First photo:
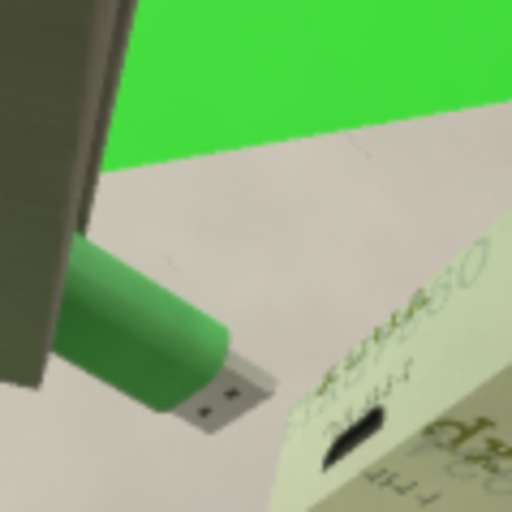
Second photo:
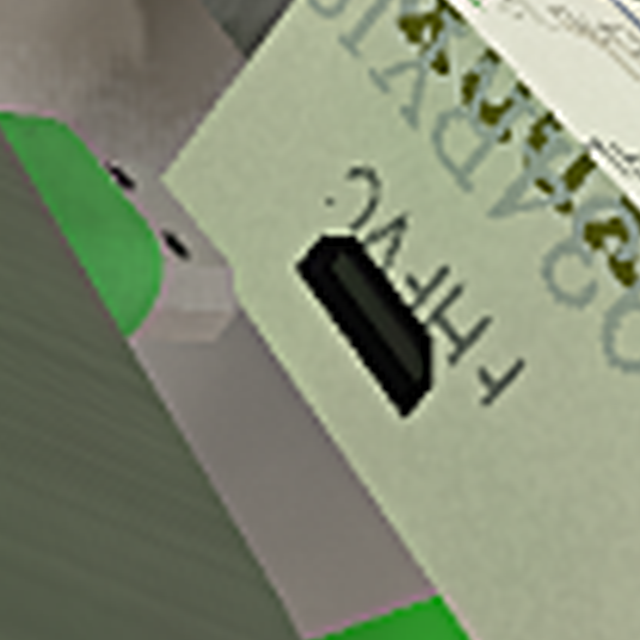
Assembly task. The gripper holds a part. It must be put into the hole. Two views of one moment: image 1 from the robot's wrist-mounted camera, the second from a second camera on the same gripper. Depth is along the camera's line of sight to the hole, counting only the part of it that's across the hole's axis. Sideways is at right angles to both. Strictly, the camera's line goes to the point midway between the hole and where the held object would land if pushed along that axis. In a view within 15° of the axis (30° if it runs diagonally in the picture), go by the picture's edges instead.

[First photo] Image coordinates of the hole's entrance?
(353, 436)
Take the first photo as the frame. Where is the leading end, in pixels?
(245, 403)
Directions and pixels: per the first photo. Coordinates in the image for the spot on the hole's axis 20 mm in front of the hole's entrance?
(229, 379)
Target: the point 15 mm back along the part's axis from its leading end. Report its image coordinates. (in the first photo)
(159, 352)
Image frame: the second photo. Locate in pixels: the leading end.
(173, 240)
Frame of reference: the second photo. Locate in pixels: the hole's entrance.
(370, 314)
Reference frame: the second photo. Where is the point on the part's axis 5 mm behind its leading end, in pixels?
(121, 236)
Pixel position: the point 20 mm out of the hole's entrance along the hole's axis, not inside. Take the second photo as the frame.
(145, 262)
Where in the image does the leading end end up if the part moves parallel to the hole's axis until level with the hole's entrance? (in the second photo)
(346, 281)
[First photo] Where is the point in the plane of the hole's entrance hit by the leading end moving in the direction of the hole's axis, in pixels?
(340, 447)
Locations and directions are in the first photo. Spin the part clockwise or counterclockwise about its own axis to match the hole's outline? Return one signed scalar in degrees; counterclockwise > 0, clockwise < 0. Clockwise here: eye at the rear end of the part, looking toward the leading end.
0.7
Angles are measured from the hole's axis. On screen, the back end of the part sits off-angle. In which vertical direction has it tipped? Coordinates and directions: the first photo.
Up
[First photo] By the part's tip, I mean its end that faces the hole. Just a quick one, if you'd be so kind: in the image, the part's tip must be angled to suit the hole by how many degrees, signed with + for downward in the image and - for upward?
-5.3°
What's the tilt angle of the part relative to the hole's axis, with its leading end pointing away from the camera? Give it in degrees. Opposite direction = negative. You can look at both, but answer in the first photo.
7.6
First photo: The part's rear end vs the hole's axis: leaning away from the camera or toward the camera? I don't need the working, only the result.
Toward
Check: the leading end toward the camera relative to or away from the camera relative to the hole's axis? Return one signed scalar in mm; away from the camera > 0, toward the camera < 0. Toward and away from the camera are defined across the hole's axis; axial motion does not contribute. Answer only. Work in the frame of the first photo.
2.5
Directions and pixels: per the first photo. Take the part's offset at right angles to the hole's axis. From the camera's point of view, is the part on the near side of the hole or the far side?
The far side.
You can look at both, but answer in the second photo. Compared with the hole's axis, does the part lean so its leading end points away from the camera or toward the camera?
Away
